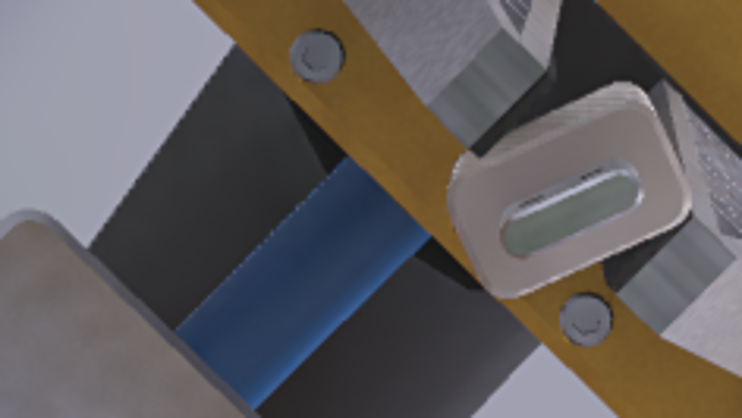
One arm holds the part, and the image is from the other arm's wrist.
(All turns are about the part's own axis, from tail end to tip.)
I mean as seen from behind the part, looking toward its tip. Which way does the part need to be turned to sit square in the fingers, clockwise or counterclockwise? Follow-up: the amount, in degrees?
Clockwise, 21°
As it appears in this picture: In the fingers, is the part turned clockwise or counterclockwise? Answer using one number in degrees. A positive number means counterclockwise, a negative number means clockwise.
-21
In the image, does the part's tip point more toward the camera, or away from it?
Toward
